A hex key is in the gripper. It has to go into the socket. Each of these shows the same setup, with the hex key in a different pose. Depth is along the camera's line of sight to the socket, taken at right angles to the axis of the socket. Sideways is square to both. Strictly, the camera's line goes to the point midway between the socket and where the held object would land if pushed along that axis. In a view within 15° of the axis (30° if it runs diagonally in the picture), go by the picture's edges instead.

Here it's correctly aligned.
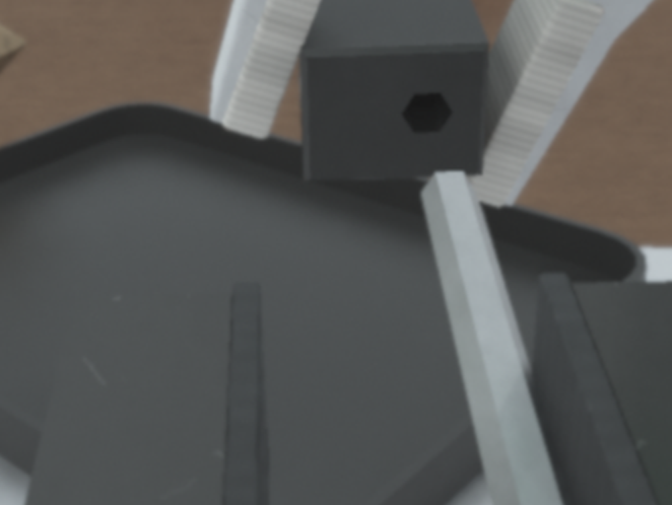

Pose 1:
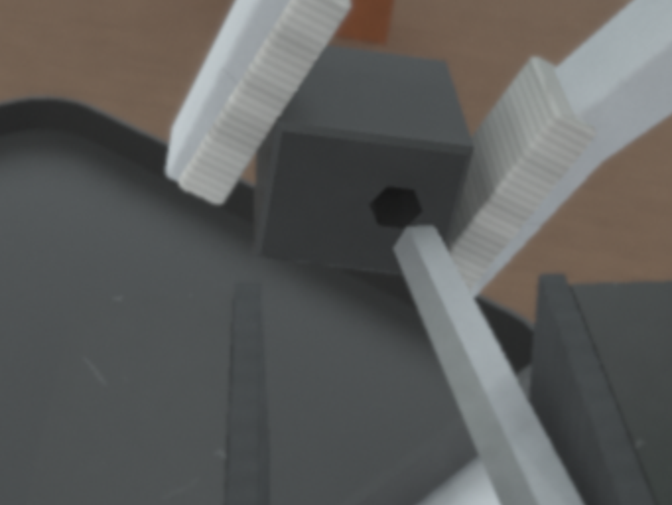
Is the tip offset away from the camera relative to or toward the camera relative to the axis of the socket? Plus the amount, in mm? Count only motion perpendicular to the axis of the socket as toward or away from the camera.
away, 1.1 mm

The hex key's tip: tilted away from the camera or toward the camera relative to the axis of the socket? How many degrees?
away, 13 degrees

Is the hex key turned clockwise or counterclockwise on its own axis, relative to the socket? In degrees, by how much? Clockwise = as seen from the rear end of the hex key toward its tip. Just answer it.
counterclockwise, 8 degrees

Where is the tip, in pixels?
[419, 246]

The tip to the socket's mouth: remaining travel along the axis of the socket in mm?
7.5 mm

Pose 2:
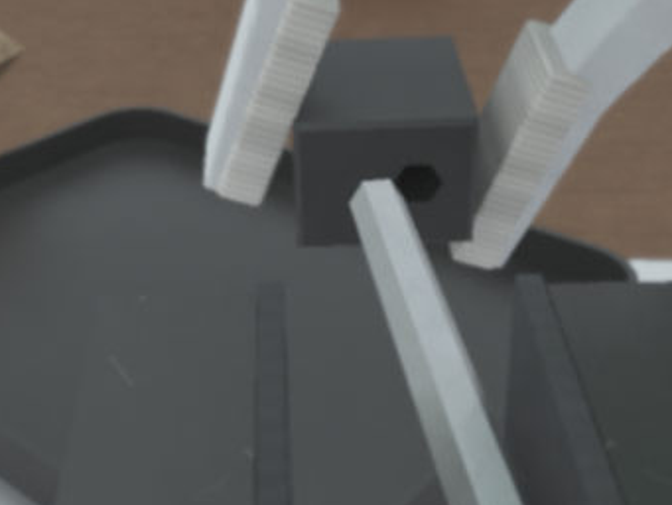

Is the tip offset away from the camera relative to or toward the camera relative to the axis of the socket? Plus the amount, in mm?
toward, 10.3 mm

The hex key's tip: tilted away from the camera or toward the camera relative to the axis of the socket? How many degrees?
away, 2 degrees

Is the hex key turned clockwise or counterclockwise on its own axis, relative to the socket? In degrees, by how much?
0 degrees

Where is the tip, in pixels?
[375, 199]

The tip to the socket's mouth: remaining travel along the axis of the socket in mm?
17.2 mm

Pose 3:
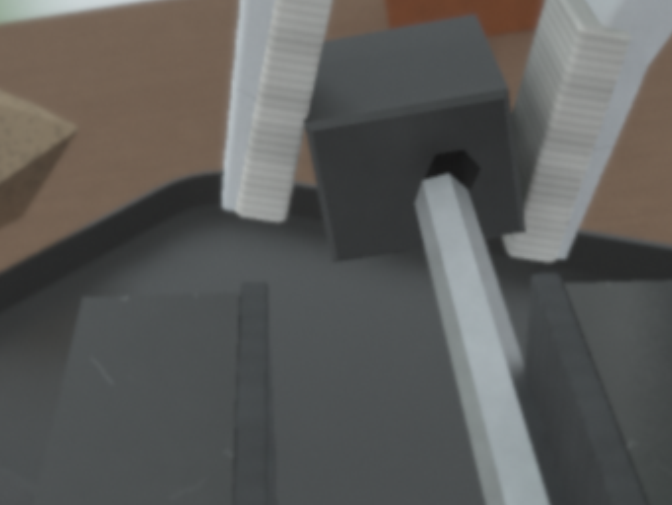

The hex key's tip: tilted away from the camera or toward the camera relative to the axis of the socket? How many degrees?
toward, 1 degree

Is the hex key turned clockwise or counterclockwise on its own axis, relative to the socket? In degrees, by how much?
counterclockwise, 6 degrees

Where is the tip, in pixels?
[440, 195]

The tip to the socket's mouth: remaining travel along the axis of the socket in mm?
4.6 mm

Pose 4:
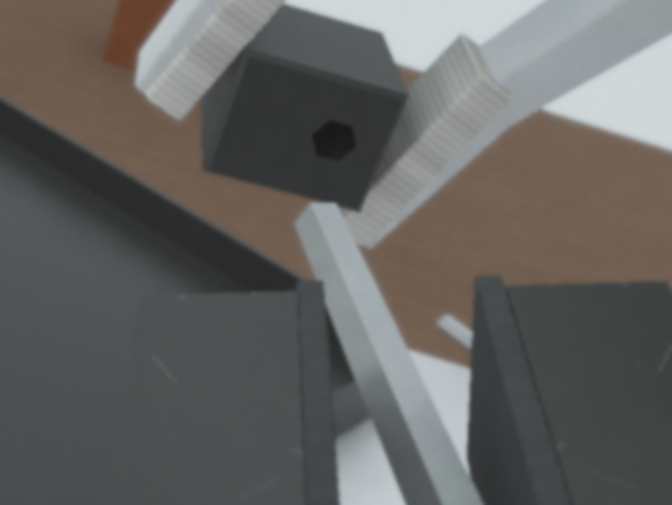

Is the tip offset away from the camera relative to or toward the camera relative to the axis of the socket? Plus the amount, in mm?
toward, 4.5 mm

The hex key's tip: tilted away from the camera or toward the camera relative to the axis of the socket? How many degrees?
away, 3 degrees

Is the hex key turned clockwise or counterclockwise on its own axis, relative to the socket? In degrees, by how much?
counterclockwise, 12 degrees

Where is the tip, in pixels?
[320, 222]

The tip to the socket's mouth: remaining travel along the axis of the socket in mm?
28.3 mm

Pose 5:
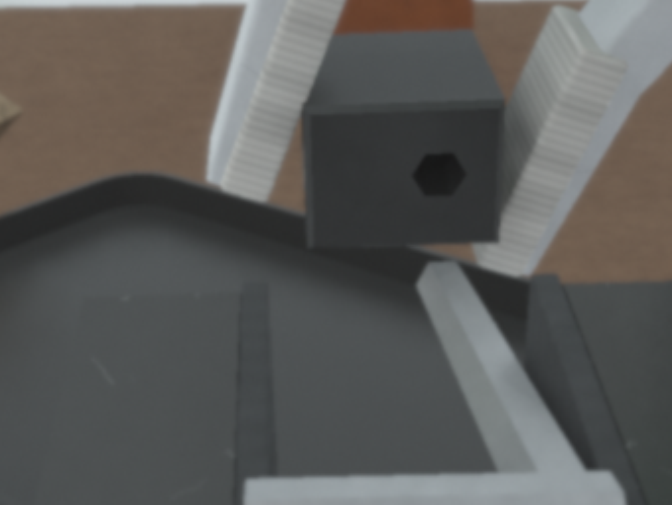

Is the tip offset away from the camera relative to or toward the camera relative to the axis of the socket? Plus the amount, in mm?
away, 9.6 mm

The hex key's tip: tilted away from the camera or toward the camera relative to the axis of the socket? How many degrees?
away, 17 degrees

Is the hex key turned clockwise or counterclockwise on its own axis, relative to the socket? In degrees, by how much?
0 degrees

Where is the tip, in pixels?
[442, 283]

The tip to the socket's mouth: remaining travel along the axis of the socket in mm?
8.8 mm

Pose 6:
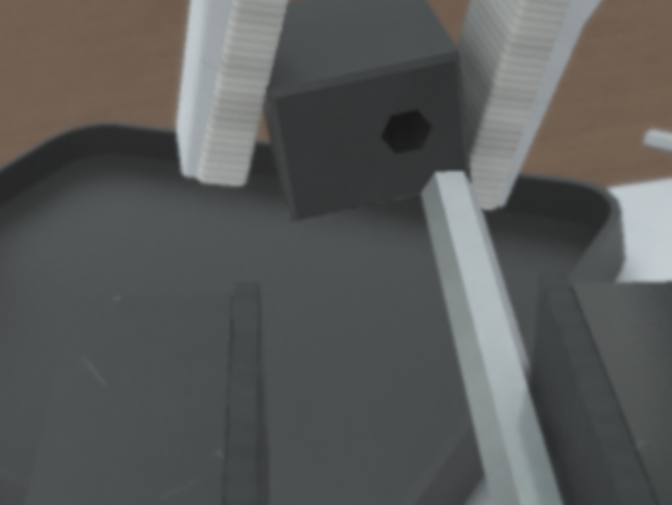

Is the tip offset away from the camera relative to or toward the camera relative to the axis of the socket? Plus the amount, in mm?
away, 1.2 mm

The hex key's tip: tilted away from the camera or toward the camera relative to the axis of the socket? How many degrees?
away, 4 degrees

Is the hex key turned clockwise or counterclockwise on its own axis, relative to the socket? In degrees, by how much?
clockwise, 7 degrees

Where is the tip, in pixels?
[447, 190]

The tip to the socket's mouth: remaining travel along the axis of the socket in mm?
13.2 mm

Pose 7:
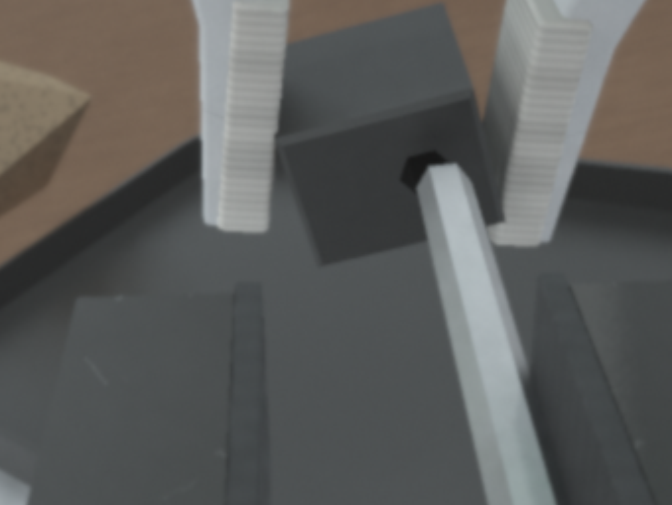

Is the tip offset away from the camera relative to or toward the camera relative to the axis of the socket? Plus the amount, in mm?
toward, 1.4 mm

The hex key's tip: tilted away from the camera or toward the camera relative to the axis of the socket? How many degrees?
0 degrees

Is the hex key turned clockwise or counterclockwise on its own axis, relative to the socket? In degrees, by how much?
clockwise, 9 degrees

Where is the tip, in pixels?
[443, 183]

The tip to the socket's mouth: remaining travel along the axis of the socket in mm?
5.0 mm
